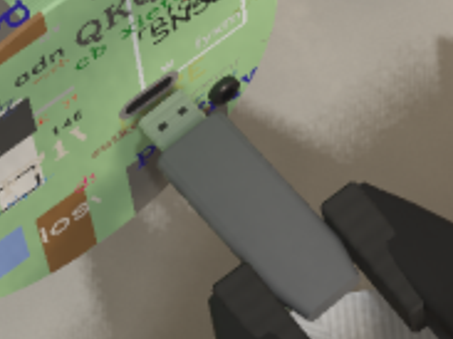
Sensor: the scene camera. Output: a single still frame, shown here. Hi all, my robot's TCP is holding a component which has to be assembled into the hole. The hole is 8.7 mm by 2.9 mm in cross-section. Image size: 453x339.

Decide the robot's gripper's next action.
Twist the component 5.8° clockwise, as seen from its back end. Then guide it straight in.

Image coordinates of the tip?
[159, 106]

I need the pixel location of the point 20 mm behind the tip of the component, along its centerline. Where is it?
[245, 201]

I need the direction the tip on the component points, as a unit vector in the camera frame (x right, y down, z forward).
[-0.65, -0.66, 0.37]

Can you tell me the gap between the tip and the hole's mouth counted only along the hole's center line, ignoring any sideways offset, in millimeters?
3

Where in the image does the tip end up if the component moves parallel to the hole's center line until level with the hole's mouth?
[149, 95]
